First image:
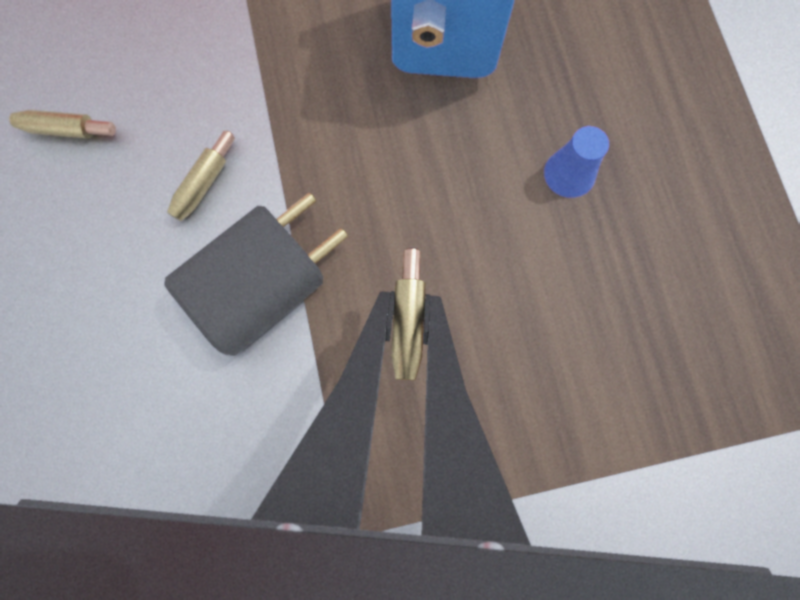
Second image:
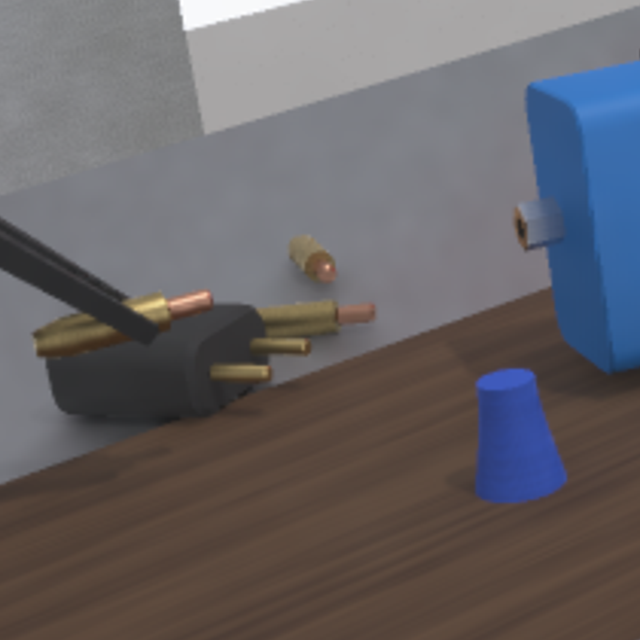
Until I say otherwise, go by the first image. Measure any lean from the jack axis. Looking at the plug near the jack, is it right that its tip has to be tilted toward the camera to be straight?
No
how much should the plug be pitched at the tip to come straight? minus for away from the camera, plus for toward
-1.5°
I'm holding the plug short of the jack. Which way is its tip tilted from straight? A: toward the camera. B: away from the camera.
A
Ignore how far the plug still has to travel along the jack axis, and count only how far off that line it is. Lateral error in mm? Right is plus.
1.0 mm
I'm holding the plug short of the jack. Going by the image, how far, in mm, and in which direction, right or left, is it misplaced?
1.0 mm, right
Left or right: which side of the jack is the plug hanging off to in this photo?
right
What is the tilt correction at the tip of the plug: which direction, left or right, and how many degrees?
Right, 1.9°
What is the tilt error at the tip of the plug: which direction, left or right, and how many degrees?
Left, 1.9°
